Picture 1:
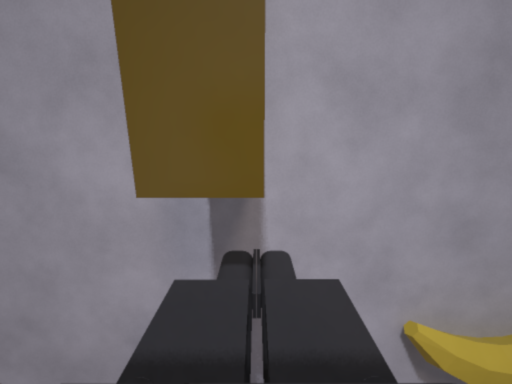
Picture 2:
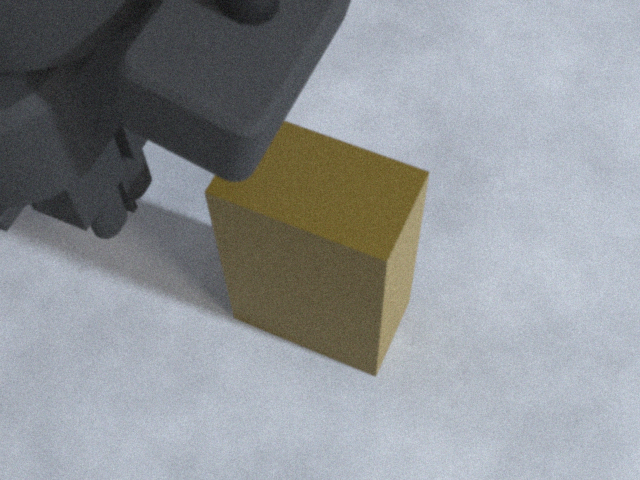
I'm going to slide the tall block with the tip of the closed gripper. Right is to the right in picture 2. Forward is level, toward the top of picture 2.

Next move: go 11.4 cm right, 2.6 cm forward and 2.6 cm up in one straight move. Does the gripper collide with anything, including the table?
Yes
